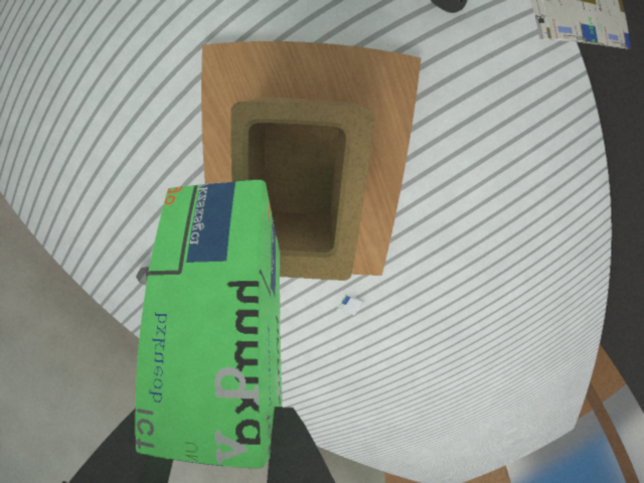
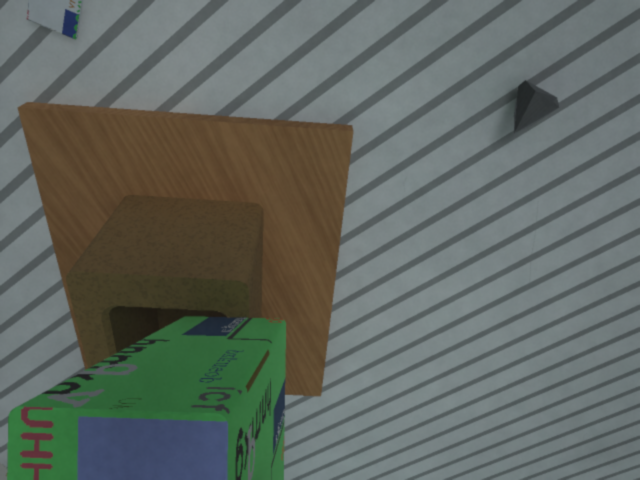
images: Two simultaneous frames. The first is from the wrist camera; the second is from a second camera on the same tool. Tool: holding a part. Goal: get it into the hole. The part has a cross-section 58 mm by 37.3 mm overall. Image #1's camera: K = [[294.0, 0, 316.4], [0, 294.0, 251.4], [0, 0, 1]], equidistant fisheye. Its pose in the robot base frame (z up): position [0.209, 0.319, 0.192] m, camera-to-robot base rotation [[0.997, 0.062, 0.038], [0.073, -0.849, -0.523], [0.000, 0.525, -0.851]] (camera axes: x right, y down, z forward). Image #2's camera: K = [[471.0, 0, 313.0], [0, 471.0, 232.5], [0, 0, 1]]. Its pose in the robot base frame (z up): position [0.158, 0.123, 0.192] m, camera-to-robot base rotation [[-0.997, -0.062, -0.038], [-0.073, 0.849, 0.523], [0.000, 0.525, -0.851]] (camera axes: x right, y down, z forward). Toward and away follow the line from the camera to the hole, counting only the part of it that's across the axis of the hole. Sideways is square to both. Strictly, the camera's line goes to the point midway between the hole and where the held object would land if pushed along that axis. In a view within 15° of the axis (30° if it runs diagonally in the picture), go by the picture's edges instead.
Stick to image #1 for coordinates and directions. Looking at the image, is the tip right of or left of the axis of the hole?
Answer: Left

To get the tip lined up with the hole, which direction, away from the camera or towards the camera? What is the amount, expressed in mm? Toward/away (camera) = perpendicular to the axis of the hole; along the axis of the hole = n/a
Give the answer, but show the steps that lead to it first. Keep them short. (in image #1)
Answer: Image #1: tip at [231, 225], hole at [293, 193]
Image #2: tip at [232, 399], hole at [174, 374]
Let g be the gap along the axis, d the offset away from image #1's camera, and s the offset to the right in image #1
s ≈ -20.4 mm
In image #1 it looks 18.6 mm out along the axis: 0.35 g + 0.91 d + 0.2 s = 18.6
In image #2 it looks 3.5 mm out along the axis: 0.77 g - 0.64 d - 0.05 s = 3.5
Solving: g = 18.1 mm, d = 17.9 mm
So: 17.9 mm towards

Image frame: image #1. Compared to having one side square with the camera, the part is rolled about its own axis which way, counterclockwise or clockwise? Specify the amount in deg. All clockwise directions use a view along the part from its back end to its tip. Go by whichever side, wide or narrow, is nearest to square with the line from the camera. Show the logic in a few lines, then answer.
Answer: Across its tip, its midline runs from [191, 228] to [273, 223]
Square to the camera, that would run from [188, 221] to [273, 230]
So it's rolled about 17° counterclockwise
So: 17° counterclockwise

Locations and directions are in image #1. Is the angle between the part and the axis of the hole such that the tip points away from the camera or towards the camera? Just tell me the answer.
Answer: Towards

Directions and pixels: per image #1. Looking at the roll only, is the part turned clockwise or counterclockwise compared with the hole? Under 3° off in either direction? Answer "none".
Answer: Counterclockwise
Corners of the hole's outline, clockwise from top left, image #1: [246, 123], [347, 128], [333, 255], [249, 249]
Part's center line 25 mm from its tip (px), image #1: [226, 280]
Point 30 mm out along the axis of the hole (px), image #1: [287, 221]
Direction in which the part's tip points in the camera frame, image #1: [-0.05, -0.89, 0.45]
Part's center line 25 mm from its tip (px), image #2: [213, 429]
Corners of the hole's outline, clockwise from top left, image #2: [104, 308], [228, 315], [231, 429], [128, 424]
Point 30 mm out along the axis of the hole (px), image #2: [151, 444]
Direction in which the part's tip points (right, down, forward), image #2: [0.05, 0.00, 1.00]
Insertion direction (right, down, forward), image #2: [0.00, -0.52, 0.85]
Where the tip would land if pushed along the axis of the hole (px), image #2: [239, 361]
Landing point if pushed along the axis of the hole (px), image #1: [240, 209]

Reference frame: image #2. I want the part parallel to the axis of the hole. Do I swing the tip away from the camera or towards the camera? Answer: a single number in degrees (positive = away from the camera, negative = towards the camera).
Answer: -30
